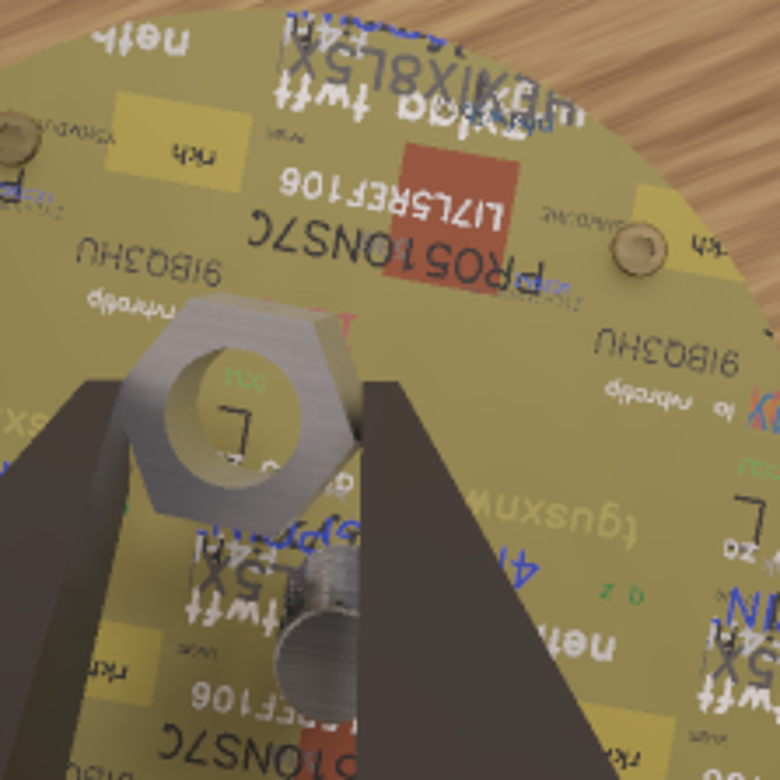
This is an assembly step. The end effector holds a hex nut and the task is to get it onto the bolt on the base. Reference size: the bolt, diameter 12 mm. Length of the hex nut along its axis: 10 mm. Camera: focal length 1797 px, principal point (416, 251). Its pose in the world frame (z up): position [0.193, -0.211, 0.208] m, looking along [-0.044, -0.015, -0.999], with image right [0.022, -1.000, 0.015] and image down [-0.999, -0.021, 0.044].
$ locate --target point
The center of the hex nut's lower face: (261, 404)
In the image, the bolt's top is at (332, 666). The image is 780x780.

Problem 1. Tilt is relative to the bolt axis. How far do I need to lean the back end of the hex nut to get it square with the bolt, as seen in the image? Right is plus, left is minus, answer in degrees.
10°

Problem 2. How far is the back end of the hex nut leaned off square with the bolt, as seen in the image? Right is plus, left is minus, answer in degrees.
-10°

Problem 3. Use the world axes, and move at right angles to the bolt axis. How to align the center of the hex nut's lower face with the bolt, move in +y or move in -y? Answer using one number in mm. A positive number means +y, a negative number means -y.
-6.8

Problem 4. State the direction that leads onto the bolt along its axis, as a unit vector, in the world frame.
[0.00, 0.00, -1.00]

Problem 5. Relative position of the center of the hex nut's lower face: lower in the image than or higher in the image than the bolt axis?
higher

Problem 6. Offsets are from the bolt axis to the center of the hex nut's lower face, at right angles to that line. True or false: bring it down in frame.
True

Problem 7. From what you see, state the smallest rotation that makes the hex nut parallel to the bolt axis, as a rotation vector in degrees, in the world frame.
[10, 0, 0]

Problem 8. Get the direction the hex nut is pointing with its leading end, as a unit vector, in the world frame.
[-0.01, -0.18, -0.98]

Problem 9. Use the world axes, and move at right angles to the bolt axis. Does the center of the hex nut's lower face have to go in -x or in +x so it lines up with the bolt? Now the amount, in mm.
-x, 26.6 mm
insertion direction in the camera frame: [-0.01, -0.04, 1.00]
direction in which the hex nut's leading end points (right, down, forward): [0.16, -0.03, 0.99]
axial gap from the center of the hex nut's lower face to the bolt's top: 7.7 mm
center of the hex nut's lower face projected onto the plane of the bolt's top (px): (267, 394)
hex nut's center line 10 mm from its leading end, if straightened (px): (253, 419)
